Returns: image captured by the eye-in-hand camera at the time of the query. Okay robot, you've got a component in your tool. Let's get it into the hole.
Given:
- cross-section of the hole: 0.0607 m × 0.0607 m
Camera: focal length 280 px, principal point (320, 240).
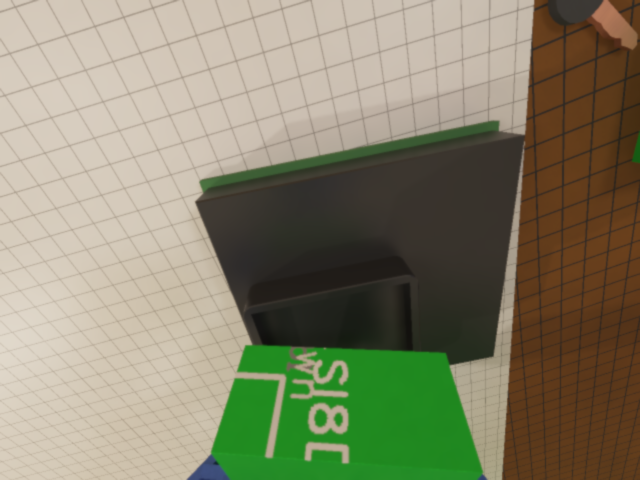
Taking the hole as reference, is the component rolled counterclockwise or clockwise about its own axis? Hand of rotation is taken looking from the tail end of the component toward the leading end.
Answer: Clockwise
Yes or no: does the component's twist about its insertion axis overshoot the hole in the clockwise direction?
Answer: Yes
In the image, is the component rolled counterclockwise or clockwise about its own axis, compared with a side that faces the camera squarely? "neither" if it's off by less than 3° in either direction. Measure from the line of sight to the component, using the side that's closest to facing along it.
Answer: neither
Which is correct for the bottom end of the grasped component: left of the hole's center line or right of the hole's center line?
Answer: Left
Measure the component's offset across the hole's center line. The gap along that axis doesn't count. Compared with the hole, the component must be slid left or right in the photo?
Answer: Right
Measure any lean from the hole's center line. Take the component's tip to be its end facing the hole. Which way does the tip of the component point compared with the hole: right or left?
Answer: Right
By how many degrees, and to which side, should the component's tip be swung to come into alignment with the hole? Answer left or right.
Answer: 10.3 degrees, left
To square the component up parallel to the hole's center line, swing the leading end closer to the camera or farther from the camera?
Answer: Farther
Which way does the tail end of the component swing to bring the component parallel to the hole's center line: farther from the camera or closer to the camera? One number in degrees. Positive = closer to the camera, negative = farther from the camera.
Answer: 8.5
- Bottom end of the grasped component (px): (342, 396)
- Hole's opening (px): (342, 354)
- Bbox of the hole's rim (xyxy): [250, 282, 414, 412]
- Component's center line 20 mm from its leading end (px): (341, 465)
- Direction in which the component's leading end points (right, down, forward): [0.07, -0.59, 0.81]
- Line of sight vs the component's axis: 65.0°
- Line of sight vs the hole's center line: 49.1°
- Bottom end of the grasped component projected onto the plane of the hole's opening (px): (335, 354)
